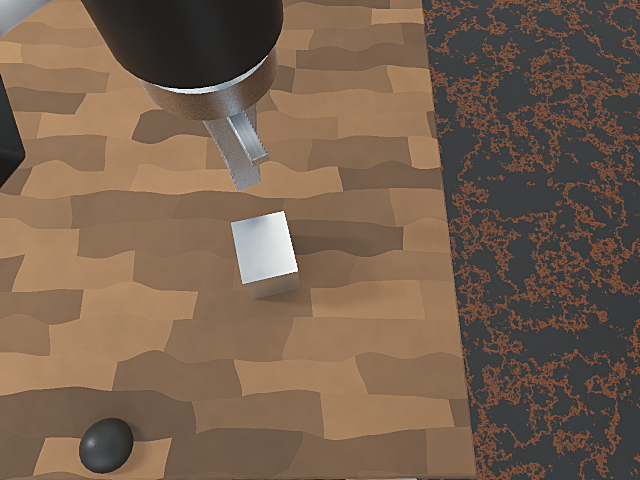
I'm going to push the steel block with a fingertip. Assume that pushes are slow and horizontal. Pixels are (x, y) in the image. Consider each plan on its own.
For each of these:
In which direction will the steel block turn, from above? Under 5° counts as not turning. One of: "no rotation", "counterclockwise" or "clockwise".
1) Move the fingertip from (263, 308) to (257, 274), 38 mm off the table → clockwise
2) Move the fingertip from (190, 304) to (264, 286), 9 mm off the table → counterclockwise
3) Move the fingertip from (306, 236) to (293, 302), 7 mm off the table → clockwise
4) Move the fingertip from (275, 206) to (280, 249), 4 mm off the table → clockwise
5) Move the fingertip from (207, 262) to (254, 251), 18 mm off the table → clockwise
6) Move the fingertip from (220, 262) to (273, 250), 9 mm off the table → clockwise
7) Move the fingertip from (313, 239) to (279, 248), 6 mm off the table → counterclockwise
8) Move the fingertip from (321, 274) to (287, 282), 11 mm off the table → clockwise
